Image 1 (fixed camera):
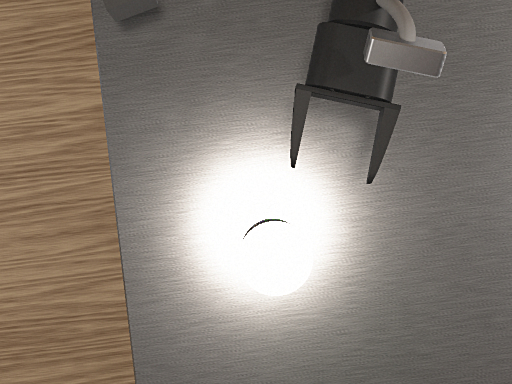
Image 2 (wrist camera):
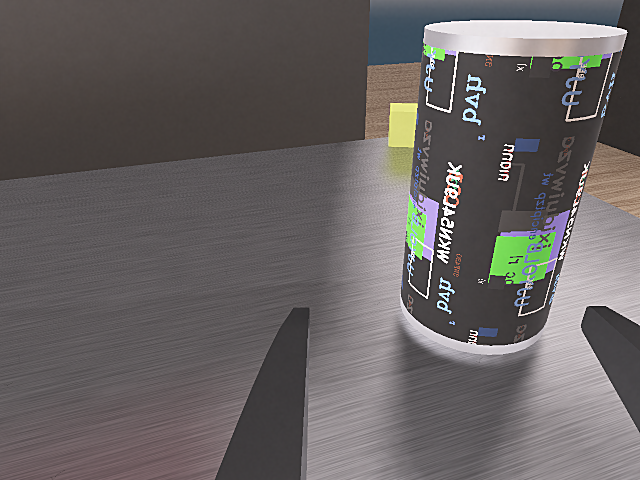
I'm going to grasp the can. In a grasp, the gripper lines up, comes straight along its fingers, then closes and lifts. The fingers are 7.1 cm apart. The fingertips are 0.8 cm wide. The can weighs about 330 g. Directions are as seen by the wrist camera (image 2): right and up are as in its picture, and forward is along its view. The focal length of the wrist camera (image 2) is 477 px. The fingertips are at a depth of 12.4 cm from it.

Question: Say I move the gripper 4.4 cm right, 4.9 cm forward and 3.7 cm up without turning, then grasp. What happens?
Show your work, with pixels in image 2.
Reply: Open fingertips: [435, 194] and [631, 193]
Their height above the table: 6.9 cm
Way in: clear.
The fingers overlap it by 0.9 cm from their tips.
They meet a corner or a slope.
That's too steep for friction to hold.
Answer: It slips out as the fingers close.

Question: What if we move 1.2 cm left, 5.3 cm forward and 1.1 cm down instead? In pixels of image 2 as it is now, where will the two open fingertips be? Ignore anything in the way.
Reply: [280, 324] and [472, 323]

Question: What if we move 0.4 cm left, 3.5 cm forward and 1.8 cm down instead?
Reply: [298, 354] and [512, 353]

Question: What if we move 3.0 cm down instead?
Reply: [309, 434] and [583, 433]

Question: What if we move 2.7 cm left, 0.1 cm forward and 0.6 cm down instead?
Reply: [205, 338] and [476, 337]

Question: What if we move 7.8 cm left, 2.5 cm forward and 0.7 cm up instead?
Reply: [62, 282] and [290, 280]

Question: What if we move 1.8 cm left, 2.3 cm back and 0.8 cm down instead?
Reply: [219, 373] and [557, 372]

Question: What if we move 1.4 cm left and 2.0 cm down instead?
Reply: [257, 395] and [531, 394]
